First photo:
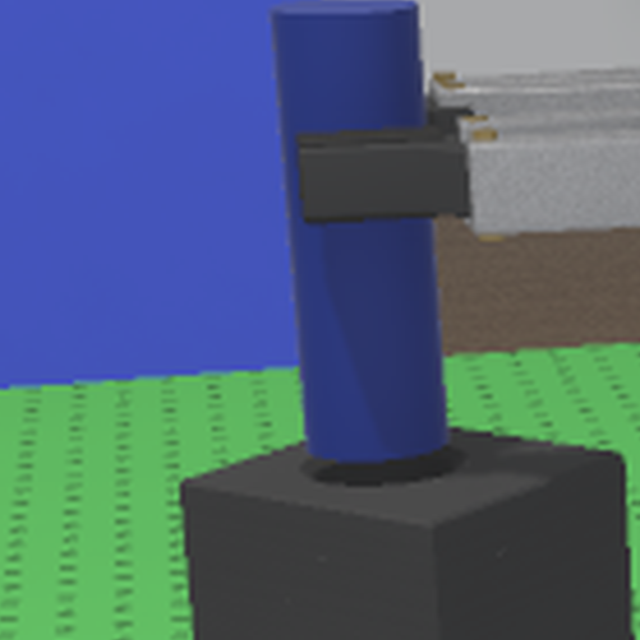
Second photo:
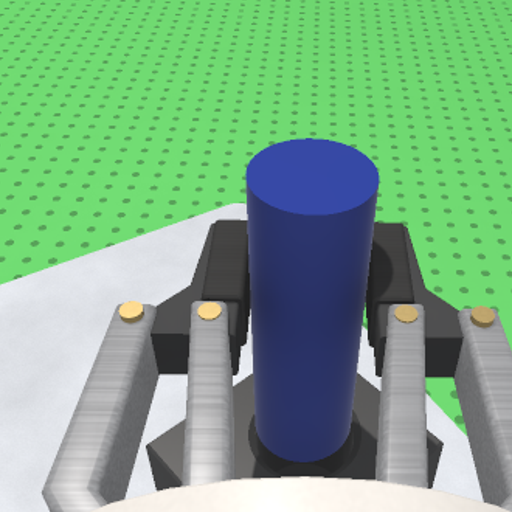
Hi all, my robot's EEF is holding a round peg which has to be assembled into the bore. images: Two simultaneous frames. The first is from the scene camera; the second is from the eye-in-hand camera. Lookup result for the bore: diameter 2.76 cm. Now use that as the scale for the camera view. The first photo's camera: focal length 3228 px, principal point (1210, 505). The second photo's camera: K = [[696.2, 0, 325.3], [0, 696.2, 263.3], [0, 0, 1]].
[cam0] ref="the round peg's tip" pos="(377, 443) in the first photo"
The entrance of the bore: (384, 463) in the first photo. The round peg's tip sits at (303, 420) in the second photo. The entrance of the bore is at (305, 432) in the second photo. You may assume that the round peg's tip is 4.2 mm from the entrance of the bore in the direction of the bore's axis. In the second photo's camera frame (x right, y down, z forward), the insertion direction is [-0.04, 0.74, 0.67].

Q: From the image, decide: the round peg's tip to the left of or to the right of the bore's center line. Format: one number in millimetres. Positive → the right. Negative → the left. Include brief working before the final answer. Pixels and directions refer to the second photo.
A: Lower end at (303, 420), bore at (305, 432)
Gap along the axis ≈ 4.2 mm
Pushed straight in, it lands at (302, 429)
Its miss has a component of 2.2 px to the left
Scale that way ≈ 3.58 px/mm
Offset = 2.2 / 3.58 = 0.6 mm
=> -0.6
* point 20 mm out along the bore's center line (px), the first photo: (376, 360)
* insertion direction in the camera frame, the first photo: [0.00, 0.96, 0.28]
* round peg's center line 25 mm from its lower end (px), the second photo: (305, 361)
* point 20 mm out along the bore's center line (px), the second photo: (306, 387)
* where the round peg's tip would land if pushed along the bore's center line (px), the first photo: (379, 464)
